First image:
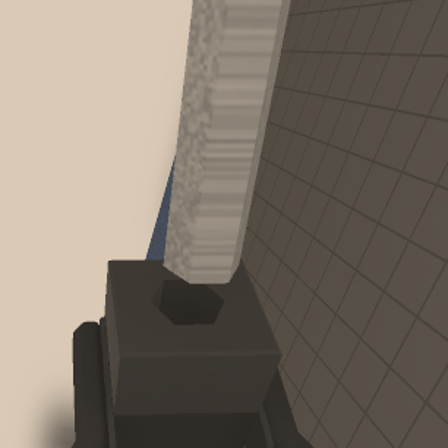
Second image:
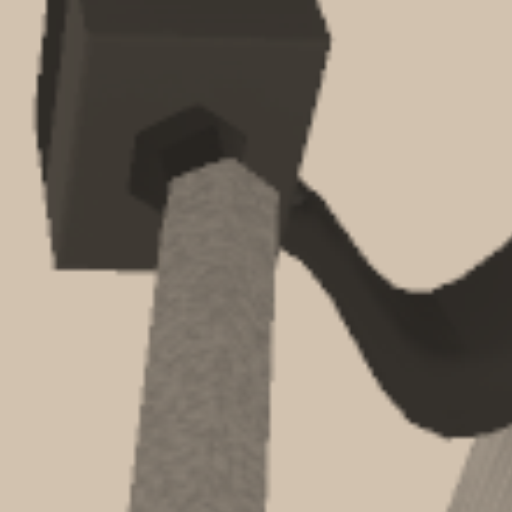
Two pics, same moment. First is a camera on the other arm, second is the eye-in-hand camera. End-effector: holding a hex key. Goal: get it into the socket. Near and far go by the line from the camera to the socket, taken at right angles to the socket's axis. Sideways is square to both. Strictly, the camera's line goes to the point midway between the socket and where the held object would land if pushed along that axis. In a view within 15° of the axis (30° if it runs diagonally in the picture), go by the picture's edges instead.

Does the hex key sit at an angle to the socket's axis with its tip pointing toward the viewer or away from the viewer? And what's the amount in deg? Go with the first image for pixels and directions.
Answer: Toward, 10°
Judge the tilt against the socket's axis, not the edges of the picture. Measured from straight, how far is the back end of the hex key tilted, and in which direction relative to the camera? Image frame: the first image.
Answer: 10°, away from the camera
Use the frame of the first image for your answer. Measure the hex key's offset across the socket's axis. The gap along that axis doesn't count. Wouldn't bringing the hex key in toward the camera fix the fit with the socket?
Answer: No
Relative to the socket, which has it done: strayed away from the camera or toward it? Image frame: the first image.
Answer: toward
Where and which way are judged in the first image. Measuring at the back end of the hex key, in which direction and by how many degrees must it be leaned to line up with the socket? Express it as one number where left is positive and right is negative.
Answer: -3°
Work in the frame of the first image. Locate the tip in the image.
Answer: (200, 269)
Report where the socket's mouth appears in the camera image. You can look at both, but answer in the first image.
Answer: (187, 301)
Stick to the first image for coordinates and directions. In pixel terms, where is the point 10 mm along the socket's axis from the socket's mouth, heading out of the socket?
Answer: (201, 236)
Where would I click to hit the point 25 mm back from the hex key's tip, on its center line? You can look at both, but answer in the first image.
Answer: (238, 25)
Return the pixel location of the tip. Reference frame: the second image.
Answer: (219, 210)
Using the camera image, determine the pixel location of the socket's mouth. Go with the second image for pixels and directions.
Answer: (186, 164)
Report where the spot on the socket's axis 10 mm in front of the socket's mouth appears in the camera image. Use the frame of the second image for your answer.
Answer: (204, 240)
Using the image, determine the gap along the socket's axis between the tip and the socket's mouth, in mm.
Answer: 6.4 mm
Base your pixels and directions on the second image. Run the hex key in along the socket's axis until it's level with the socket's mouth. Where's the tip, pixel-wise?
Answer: (207, 162)
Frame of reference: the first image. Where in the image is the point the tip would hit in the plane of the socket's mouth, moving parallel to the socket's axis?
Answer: (191, 309)
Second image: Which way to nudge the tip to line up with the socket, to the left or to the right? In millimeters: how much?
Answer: Left, 1.5 mm
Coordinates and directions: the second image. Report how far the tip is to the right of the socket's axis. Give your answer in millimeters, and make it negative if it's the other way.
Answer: 1.5
